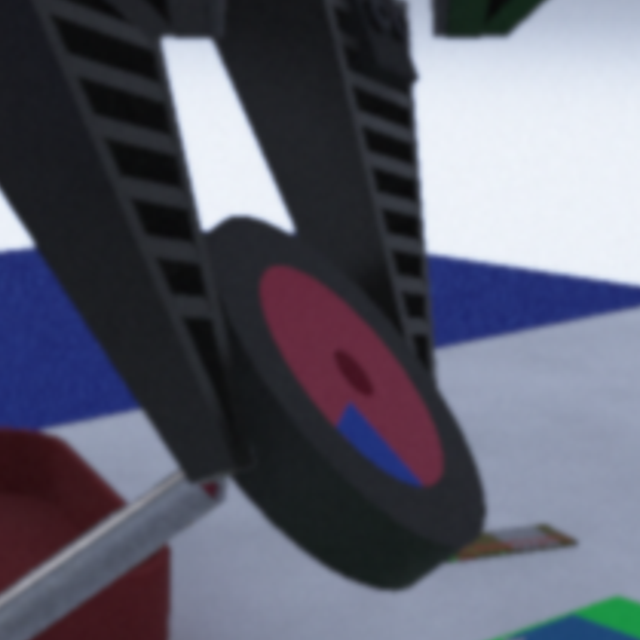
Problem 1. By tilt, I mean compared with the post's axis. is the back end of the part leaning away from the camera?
no

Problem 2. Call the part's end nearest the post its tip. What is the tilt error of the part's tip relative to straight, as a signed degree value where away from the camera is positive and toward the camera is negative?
+4°

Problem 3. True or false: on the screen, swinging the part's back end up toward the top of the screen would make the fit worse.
True

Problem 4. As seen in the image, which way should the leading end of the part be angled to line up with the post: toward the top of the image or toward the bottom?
top
